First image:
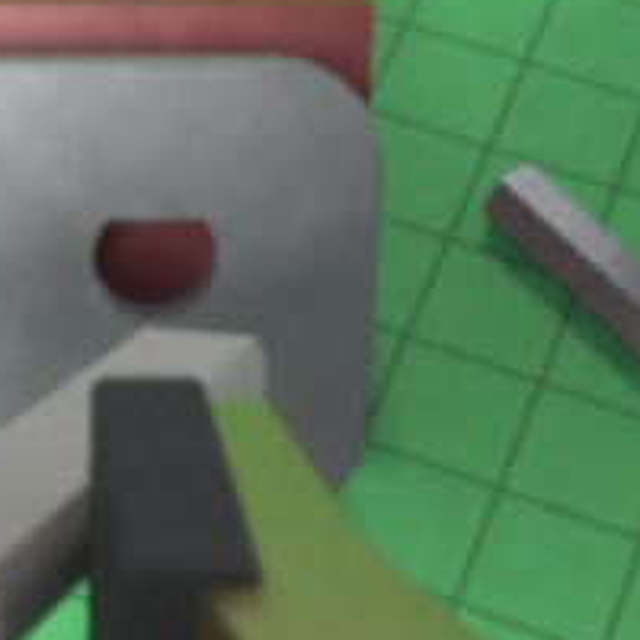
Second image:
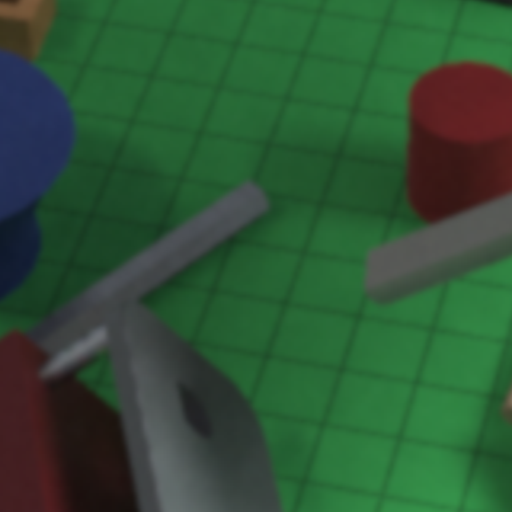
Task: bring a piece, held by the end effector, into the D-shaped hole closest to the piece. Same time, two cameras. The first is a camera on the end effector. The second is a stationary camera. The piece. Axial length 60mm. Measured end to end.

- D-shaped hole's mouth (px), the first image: (154, 258)
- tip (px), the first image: (198, 370)
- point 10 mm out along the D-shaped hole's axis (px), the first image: (163, 287)
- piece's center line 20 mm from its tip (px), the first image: (124, 432)
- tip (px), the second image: (376, 278)
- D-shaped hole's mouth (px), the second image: (192, 410)
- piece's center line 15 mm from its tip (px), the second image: (443, 251)
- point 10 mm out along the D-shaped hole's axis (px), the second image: (236, 381)
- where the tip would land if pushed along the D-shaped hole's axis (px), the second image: (183, 403)
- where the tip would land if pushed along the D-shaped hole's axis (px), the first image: (154, 230)
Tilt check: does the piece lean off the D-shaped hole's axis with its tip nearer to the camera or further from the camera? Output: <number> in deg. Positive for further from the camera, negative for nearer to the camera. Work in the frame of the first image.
11
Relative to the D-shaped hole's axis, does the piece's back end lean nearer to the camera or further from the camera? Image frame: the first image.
nearer
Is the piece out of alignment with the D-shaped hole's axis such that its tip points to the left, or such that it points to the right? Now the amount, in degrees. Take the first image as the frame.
17 degrees right
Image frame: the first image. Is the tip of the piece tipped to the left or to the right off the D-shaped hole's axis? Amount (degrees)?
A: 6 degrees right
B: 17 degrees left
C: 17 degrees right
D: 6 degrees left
C
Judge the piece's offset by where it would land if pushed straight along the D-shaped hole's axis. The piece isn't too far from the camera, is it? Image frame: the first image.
No, it isn't.
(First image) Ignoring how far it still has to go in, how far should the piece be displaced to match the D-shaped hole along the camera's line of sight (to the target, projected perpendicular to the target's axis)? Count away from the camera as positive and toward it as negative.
+2.6 mm
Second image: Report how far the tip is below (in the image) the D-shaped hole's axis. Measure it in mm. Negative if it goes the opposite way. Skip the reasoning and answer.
-1.8
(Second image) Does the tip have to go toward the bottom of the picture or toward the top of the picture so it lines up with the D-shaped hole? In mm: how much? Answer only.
1.8 mm down
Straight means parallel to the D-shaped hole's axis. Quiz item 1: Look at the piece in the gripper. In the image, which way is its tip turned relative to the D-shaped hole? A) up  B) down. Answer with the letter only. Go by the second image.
A
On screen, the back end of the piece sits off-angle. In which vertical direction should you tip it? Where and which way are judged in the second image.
Up
